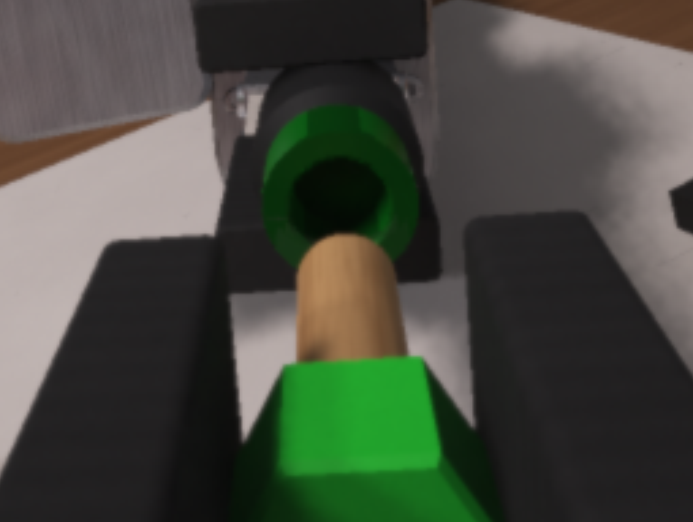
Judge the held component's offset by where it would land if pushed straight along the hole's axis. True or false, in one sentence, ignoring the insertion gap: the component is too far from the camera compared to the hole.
True, it is too far from the camera.
